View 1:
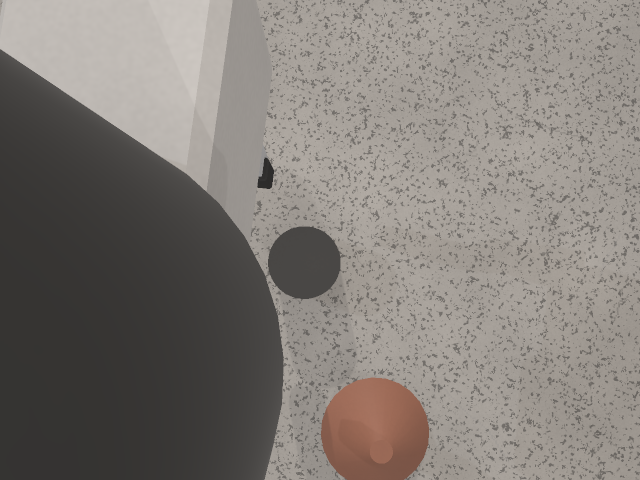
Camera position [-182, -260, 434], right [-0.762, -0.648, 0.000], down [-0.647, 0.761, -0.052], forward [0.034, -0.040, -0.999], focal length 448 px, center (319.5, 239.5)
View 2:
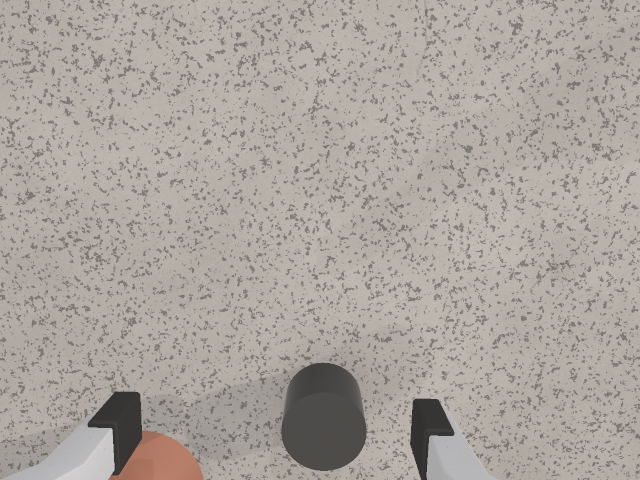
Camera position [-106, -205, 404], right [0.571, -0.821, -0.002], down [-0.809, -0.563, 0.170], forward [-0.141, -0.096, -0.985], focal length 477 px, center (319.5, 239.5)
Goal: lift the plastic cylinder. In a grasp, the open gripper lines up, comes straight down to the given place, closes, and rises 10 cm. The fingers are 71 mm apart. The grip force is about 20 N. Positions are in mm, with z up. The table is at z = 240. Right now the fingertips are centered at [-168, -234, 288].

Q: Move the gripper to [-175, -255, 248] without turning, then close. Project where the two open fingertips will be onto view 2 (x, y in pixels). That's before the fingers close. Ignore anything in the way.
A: [226, 400] and [427, 405]

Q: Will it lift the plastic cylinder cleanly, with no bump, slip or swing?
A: Yes
